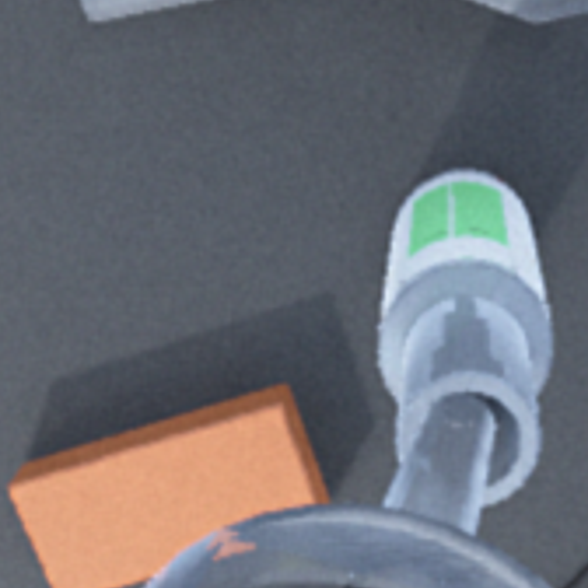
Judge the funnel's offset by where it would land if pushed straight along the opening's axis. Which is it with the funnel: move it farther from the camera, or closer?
Move it farther from the camera, 5.2 mm.

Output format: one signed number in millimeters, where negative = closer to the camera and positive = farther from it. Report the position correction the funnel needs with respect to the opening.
5.2

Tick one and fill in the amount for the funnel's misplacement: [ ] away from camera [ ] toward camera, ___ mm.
Toward camera, 5.2 mm

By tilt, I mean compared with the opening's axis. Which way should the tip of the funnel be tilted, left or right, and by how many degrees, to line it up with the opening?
Left, 6 degrees

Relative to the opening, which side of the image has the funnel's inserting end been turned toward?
Right

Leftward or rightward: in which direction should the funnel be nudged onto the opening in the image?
Rightward

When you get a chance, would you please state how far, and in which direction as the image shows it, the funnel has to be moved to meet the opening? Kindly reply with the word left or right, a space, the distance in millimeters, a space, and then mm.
right 1.0 mm

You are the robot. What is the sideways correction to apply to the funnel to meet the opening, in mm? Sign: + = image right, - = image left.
+1.0 mm
